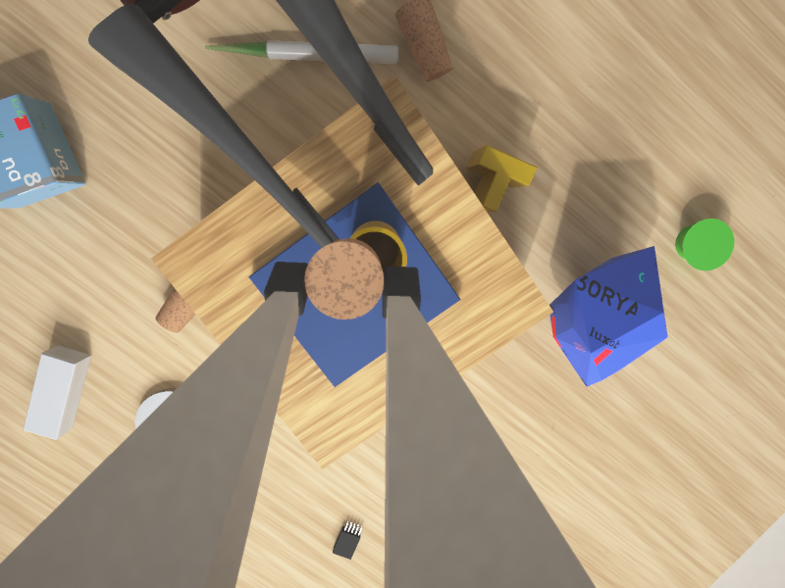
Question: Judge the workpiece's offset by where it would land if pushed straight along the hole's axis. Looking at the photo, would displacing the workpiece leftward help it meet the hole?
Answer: No

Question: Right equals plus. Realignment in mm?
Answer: 7.7 mm

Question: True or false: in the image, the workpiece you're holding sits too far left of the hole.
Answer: True
